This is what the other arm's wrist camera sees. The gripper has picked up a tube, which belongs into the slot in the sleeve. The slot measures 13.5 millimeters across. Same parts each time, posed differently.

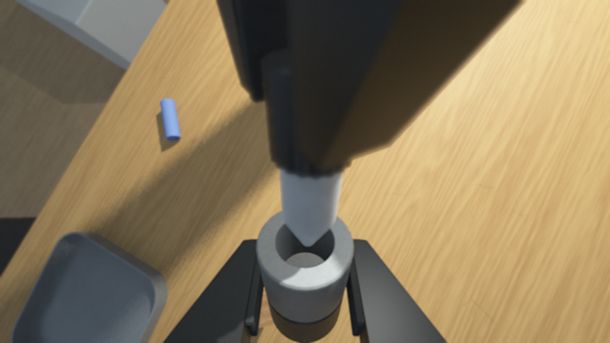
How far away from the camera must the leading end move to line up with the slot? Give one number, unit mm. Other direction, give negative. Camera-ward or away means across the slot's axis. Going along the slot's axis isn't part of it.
+1.5

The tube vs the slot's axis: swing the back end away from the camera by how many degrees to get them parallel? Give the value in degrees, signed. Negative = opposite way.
0

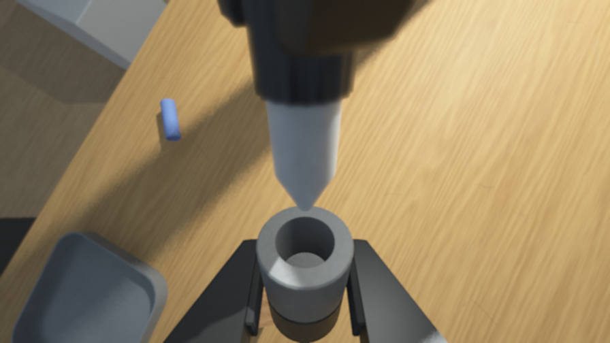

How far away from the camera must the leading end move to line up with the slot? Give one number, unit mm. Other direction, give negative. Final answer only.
0.0

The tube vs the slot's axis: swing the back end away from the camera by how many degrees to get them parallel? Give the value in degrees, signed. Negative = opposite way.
0

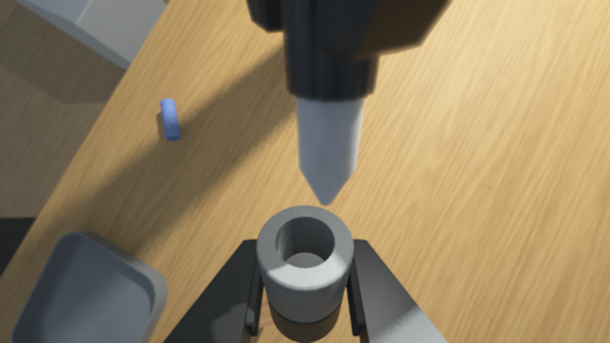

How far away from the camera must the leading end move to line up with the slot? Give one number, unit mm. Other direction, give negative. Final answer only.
-2.7

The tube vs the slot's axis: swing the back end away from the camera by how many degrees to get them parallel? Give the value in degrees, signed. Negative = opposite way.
-3

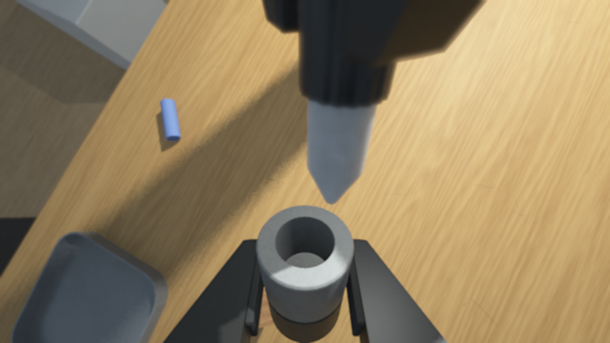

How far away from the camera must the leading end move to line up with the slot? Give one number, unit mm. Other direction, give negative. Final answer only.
-3.4

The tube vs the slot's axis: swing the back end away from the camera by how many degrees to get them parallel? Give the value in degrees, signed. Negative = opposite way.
+1

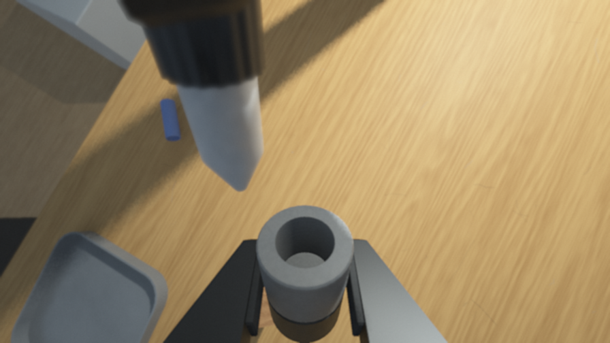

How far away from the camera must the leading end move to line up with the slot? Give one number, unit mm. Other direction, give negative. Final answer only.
-5.2

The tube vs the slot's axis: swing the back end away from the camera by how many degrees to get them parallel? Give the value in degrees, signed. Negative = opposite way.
+6

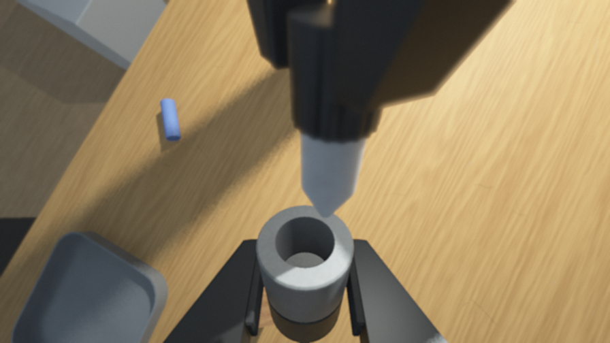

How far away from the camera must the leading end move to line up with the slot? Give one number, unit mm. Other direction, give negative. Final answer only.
-2.8

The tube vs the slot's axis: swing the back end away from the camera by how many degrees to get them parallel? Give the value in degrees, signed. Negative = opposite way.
+4

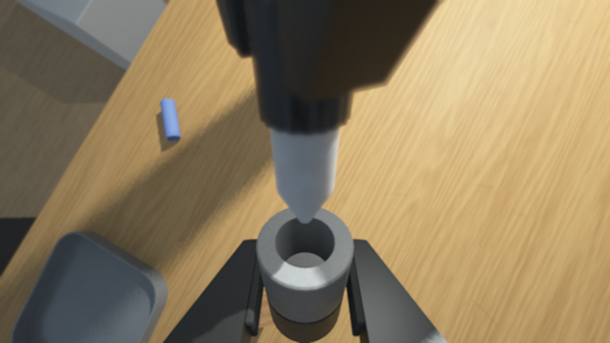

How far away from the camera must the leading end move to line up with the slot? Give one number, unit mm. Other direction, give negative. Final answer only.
0.0

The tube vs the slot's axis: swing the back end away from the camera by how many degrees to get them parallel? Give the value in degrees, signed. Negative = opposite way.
0

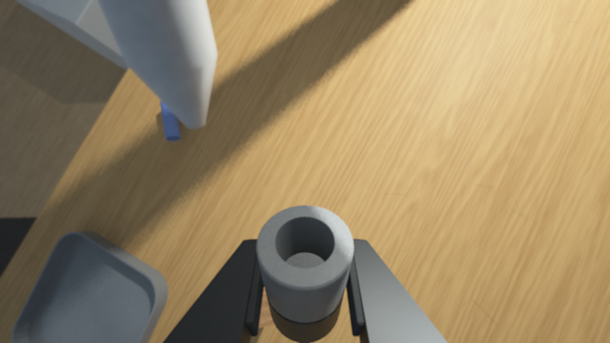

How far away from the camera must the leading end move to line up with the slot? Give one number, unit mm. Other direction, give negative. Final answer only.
-4.2

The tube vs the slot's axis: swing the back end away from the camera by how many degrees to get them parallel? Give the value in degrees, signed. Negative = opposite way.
0
